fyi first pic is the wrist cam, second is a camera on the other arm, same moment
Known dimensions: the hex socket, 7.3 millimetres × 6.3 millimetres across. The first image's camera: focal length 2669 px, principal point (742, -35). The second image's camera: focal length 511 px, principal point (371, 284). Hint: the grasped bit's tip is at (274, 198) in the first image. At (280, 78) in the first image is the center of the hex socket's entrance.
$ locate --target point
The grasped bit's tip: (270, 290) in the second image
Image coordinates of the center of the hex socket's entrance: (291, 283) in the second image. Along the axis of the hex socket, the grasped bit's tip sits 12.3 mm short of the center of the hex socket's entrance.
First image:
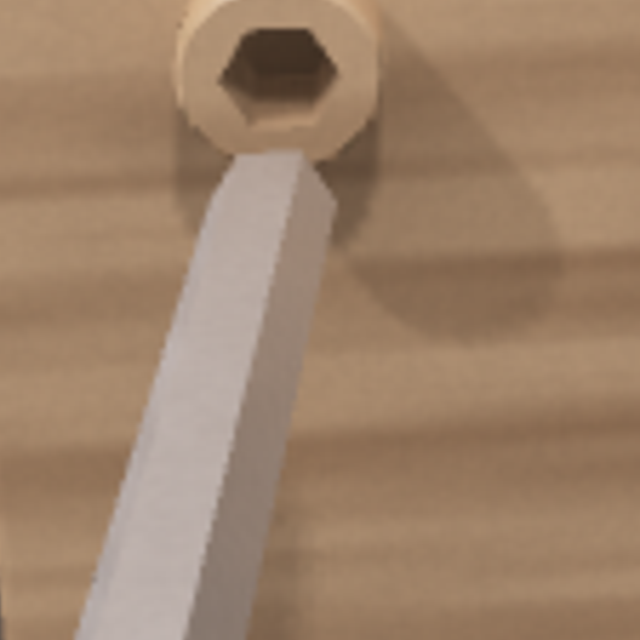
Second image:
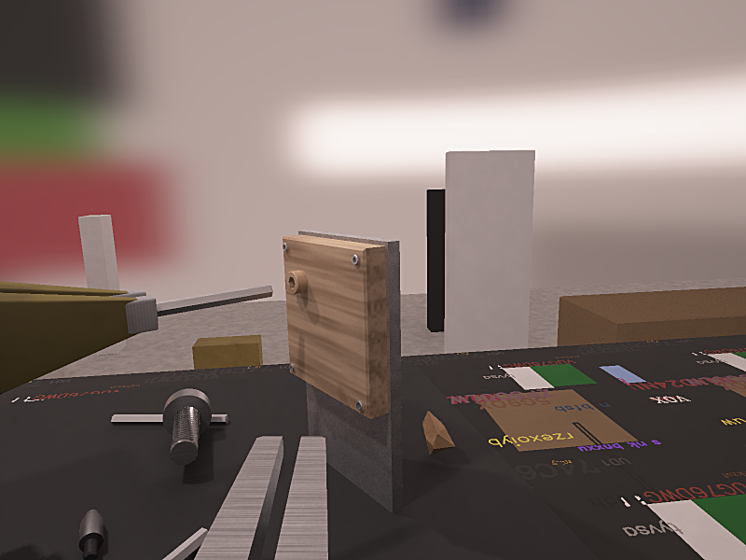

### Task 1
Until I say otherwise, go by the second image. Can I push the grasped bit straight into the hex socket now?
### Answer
No. Tilt the grasped bit's tail end 5° closer to the camera, pivoting on its tip. Move the grasped bit 2 mm up in the image and 1 mm closer to the camera. Then guide it straight in.
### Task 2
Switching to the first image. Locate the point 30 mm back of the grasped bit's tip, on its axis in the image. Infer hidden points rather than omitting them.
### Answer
(196, 497)
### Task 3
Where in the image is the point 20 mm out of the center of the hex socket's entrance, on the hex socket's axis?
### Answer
(267, 221)
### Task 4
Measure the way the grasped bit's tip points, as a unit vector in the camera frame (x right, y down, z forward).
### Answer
[-0.05, -0.37, 0.93]
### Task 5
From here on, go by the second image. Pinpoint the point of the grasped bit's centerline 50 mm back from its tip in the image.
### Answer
(169, 307)
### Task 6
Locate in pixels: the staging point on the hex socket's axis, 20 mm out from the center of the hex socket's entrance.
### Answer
(256, 288)
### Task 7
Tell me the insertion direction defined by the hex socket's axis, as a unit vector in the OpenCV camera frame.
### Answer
[0.80, -0.14, 0.59]
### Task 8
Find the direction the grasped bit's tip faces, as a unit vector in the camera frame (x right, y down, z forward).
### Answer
[0.84, -0.15, 0.52]
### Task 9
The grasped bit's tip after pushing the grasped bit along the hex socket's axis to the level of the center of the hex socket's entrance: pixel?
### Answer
(292, 287)
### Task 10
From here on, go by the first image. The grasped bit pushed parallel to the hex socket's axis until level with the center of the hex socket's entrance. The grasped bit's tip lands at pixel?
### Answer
(281, 112)
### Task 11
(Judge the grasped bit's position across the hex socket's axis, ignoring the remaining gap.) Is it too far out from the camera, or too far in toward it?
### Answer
Too far out from the camera, 2 mm.
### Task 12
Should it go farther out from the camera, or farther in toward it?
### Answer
Farther in toward the camera, 2 mm.
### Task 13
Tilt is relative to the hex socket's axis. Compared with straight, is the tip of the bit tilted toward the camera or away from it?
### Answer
The tip is tilted 2° toward the camera.
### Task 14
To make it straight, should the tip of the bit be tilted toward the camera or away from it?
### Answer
The tip should be tilted 2° away from the camera.
